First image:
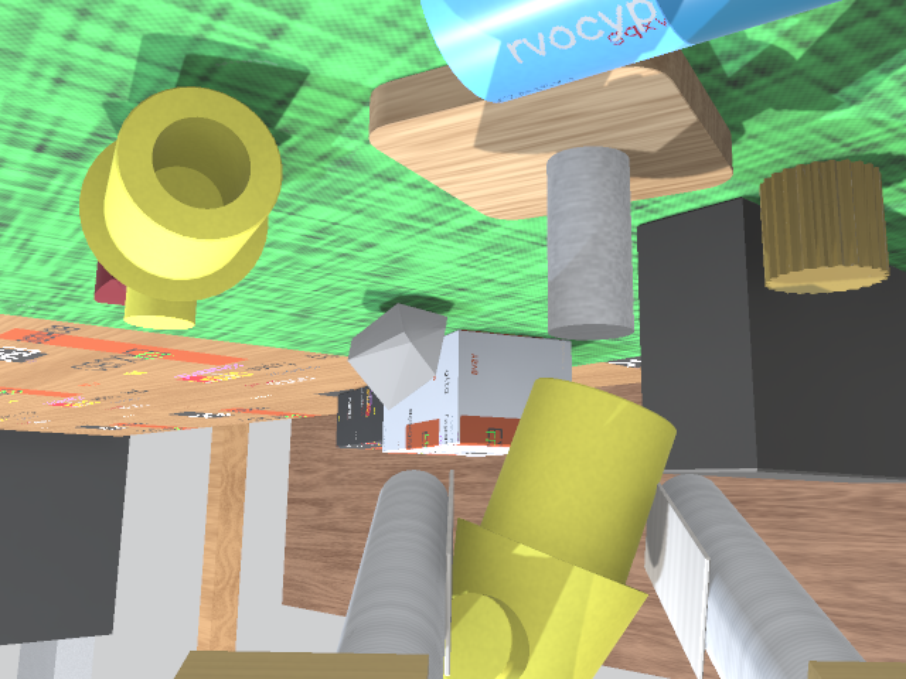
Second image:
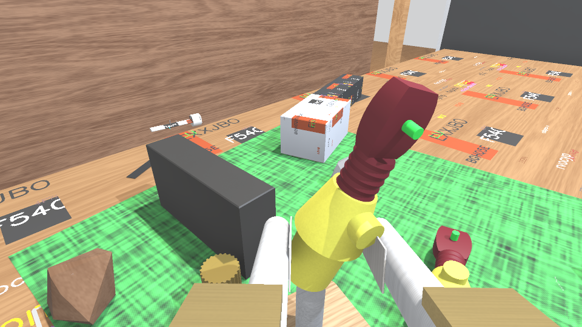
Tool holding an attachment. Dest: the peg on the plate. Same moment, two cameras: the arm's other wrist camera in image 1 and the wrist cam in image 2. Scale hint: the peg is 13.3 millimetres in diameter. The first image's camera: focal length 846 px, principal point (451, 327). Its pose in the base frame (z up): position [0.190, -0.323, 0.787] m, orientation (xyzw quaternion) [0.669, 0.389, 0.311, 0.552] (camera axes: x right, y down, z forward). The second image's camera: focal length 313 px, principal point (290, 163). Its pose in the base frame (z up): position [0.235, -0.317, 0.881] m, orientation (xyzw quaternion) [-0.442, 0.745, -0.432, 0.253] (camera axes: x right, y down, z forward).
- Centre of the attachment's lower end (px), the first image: (604, 405)
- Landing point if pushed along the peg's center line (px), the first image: (603, 334)
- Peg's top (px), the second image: (310, 289)
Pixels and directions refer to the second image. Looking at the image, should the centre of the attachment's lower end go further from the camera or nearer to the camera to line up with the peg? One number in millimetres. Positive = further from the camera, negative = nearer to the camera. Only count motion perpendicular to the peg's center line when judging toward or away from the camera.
-1.7
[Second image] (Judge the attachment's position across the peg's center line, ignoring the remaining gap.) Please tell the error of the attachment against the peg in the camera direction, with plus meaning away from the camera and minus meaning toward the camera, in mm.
+1.7 mm
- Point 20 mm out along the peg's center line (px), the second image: (312, 257)
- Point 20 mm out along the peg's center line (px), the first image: (593, 462)
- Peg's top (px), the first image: (590, 332)
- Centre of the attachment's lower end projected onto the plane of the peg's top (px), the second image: (305, 286)
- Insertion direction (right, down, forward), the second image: [0.00, 0.87, 0.50]
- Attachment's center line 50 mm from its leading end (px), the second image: (359, 181)
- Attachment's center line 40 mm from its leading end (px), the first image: (514, 658)
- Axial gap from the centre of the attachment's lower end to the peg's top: 11.2 mm
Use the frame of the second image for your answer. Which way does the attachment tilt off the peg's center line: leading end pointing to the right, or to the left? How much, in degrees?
Left, 21 degrees
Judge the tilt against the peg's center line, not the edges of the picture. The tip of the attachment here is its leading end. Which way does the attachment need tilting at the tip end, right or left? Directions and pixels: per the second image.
Right
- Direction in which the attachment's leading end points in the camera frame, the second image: [-0.36, 0.80, 0.48]
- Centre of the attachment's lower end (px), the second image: (306, 268)
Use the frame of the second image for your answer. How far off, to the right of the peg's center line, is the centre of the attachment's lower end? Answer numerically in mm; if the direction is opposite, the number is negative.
-2.4
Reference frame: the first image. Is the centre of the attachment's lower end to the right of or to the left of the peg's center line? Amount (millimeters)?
Right, 1.9 mm
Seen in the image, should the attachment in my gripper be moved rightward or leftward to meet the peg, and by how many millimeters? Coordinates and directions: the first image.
Leftward, 1.9 mm
